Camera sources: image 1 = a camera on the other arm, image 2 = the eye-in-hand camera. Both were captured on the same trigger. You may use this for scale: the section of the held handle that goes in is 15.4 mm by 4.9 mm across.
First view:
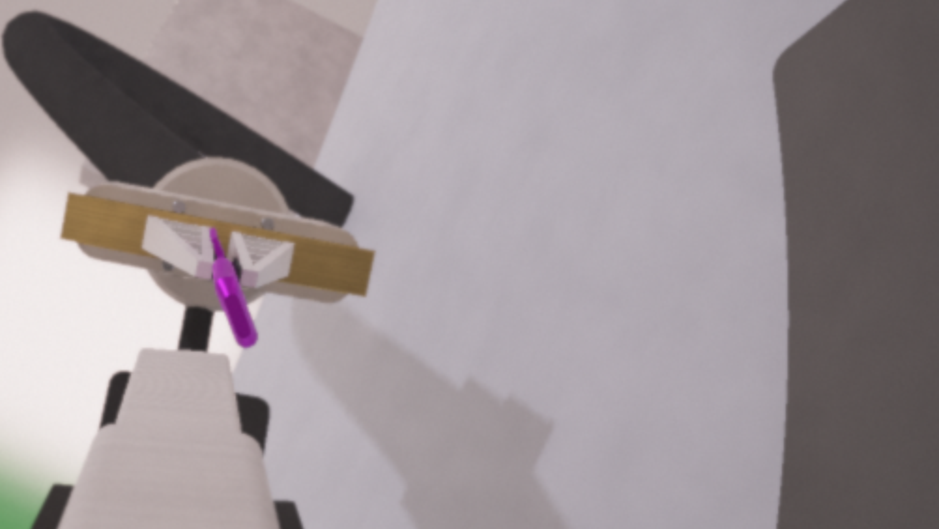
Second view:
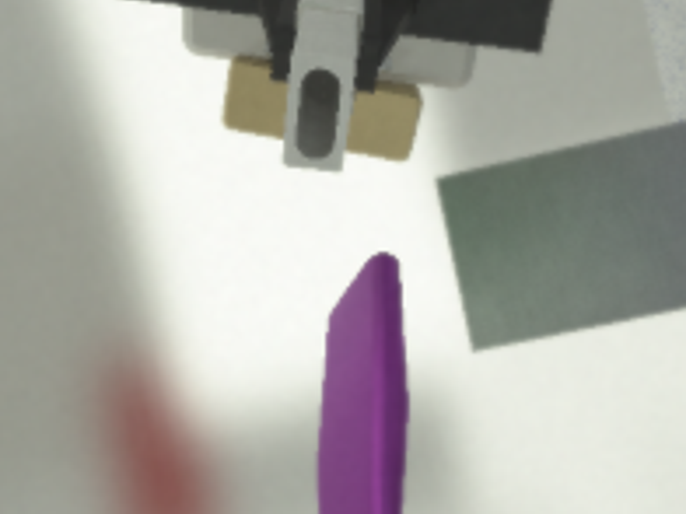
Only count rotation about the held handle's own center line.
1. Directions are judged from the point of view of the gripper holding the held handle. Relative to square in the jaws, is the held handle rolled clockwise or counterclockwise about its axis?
clockwise
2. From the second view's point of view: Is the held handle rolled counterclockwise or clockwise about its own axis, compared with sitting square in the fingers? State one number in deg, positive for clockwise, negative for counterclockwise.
+32
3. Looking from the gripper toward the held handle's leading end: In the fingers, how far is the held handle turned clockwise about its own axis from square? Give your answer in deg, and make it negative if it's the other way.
+32
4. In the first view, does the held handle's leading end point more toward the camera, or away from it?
toward
